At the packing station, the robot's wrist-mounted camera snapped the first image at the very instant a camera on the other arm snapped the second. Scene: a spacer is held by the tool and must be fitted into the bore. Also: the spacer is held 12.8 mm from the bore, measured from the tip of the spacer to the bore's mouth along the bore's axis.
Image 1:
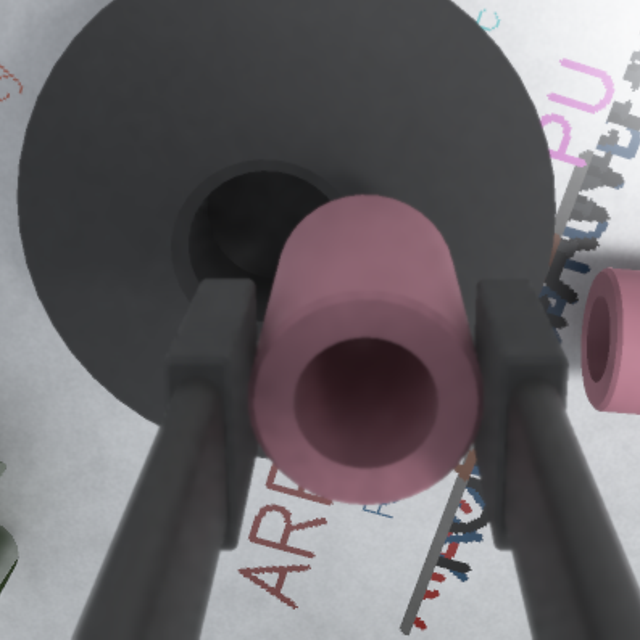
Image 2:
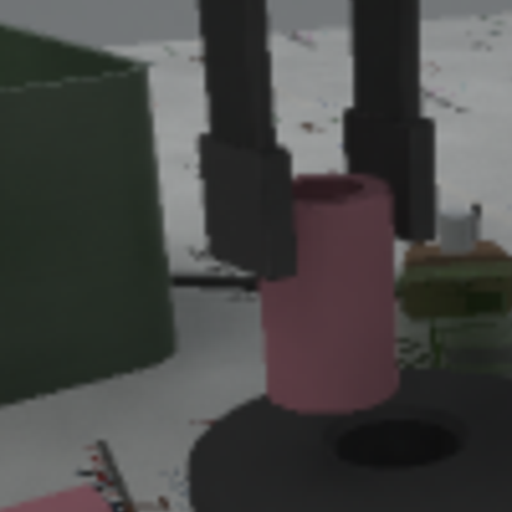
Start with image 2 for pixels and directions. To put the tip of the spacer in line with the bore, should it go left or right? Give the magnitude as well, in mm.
9.8 mm right

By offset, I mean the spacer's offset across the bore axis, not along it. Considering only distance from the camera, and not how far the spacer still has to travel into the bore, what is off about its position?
It is too close to the camera

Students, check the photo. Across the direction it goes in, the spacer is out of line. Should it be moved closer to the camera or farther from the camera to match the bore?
Farther

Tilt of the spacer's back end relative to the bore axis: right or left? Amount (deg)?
0°
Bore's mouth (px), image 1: [266, 252]
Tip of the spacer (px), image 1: [365, 279]
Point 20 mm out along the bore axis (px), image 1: [249, 309]
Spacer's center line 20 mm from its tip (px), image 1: [365, 349]
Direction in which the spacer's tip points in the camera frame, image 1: [0.00, -0.27, 0.96]
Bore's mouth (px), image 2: [396, 435]
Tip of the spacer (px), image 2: [332, 386]
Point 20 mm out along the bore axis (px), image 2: [392, 322]
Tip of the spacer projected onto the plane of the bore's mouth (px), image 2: [337, 459]
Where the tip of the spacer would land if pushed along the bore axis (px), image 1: [365, 246]

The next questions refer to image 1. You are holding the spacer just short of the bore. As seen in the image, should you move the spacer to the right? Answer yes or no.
No
